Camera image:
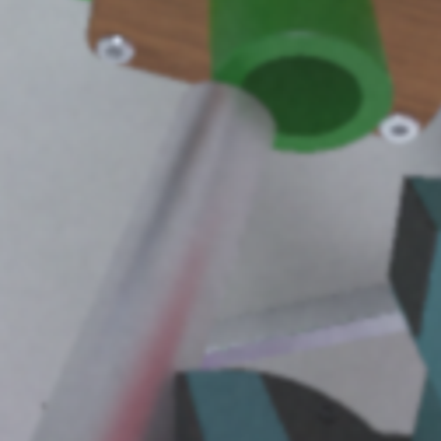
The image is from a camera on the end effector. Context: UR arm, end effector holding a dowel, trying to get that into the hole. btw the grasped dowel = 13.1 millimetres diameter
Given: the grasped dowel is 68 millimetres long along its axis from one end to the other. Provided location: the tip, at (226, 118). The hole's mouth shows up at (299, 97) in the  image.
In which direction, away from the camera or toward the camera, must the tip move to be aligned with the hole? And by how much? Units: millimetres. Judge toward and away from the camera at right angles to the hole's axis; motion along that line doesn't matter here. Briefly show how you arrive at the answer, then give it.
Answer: Tip at (226, 118), hole at (299, 97)
Gap along the axis ≈ 2.0 mm
Pushed straight in, it lands at (225, 107)
Its miss has a component of 9.6 px away from the camera
Scale that way ≈ 5.16 px/mm
Offset = 9.6 / 5.16 = 1.9 mm
Answer: 1.9 mm toward

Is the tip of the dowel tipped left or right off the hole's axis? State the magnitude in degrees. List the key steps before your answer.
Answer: Tip at (226, 118)
30 mm back along its center line: (152, 312)
If it were straight, that would be at (233, 332)
The difference has a component of 81.1 px left
At about 9.33 px/mm, that's 81.1 / 9.33 = 8.7 mm
Its rear end leans asin(8.7 / 30) = 17° that way, so its tip points right
Answer: 17 degrees right

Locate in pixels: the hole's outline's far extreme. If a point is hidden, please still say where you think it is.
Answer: (301, 137)

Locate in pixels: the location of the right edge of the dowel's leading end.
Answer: (275, 129)

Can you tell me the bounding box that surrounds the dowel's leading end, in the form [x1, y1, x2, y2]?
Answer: [179, 82, 275, 153]

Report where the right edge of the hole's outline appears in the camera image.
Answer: (363, 97)
